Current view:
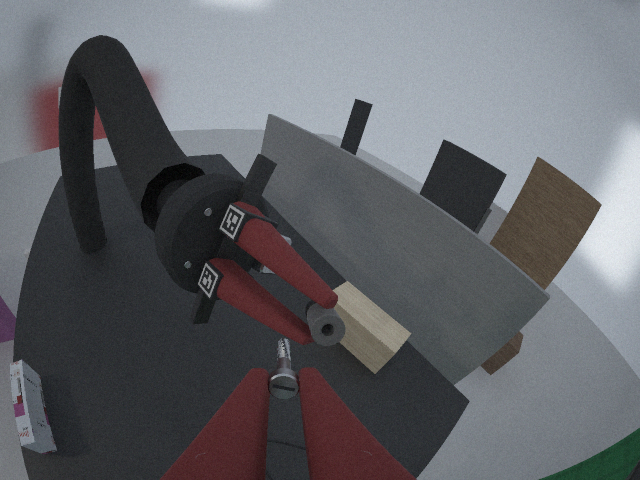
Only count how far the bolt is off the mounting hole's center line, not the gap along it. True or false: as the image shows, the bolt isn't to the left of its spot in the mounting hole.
False

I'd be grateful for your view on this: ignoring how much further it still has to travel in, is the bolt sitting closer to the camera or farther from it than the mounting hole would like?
farther

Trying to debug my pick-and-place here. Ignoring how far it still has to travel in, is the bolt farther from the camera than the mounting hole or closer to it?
Farther
